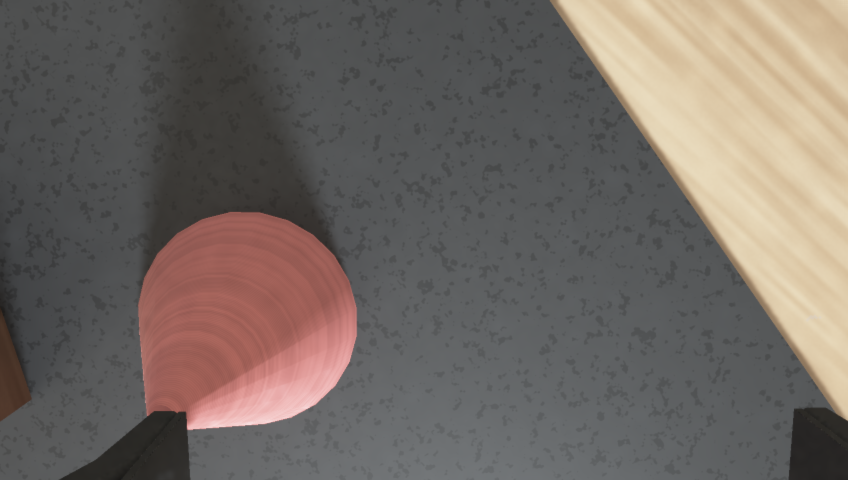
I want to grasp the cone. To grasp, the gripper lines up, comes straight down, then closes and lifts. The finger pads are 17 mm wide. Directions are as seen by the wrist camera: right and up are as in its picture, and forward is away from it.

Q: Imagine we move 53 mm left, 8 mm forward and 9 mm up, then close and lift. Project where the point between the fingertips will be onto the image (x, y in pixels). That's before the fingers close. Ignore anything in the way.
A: (177, 396)

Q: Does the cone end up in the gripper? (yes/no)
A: yes

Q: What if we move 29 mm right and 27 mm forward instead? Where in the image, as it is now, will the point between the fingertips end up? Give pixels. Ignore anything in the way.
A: (623, 421)
